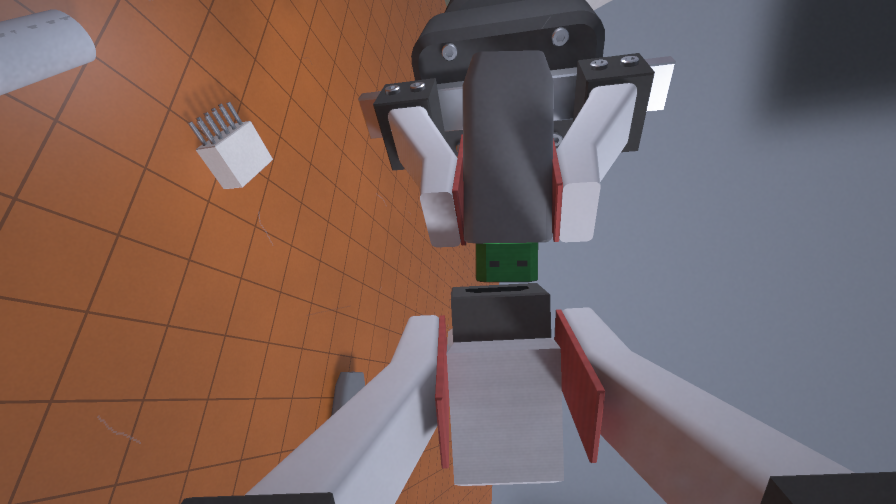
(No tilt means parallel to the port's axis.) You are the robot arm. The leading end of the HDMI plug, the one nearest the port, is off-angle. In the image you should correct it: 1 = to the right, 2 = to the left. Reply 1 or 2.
1
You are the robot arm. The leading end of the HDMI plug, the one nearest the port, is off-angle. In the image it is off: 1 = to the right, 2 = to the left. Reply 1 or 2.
2
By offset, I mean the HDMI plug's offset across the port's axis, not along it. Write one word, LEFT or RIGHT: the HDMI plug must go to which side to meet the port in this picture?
LEFT
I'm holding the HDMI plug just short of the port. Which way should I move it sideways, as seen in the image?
Left.
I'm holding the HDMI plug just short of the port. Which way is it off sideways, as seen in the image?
Right.
